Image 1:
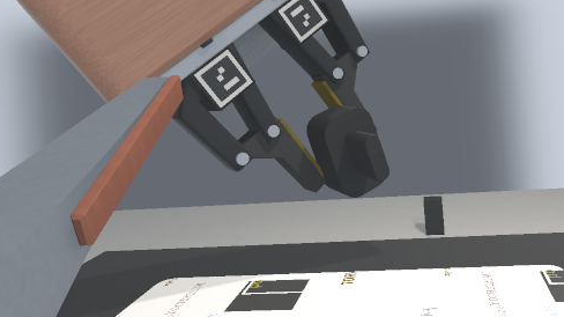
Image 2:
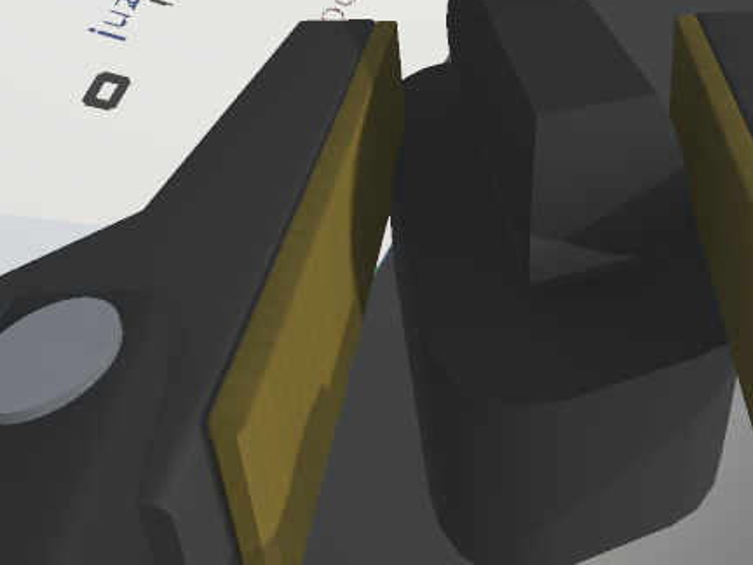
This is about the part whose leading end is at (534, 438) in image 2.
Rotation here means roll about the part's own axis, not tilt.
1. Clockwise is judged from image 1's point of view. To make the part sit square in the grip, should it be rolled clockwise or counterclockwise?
Counterclockwise
